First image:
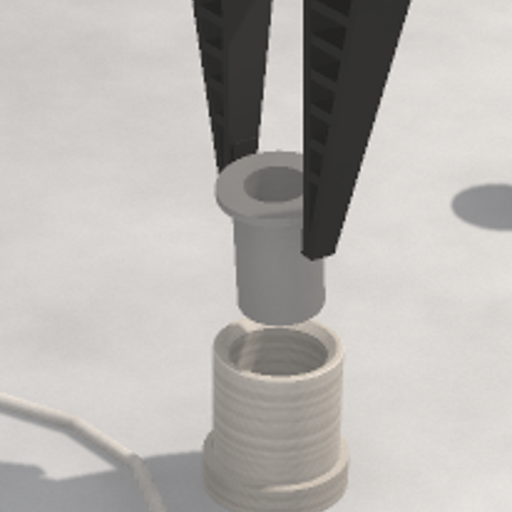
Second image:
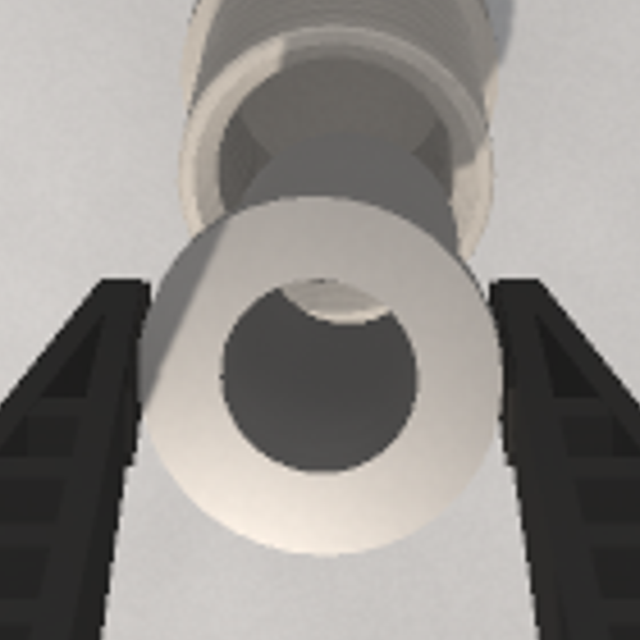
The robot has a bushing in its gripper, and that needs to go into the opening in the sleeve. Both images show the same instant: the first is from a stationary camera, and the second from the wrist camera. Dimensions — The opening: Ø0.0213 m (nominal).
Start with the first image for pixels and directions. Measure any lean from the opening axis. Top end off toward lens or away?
toward
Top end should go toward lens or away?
away
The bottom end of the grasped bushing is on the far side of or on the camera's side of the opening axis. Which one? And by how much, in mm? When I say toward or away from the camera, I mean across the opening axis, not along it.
1.6 mm to the far side
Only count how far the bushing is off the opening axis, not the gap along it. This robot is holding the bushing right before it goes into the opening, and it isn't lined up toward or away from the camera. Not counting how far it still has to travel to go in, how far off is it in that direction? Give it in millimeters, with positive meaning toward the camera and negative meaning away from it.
-1.6 mm
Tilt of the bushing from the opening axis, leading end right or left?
right
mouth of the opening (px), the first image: (278, 345)
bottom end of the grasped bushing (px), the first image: (281, 299)
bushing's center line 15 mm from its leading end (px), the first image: (278, 242)
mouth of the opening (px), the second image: (335, 180)
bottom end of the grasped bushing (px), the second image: (346, 242)
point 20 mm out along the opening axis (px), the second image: (331, 279)
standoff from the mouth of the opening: 10.4 mm
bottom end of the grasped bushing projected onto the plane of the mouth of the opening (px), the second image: (347, 193)
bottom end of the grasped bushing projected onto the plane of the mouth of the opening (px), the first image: (280, 341)
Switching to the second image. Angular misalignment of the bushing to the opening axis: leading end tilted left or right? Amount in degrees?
3° right
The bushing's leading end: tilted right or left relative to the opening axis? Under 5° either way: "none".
none
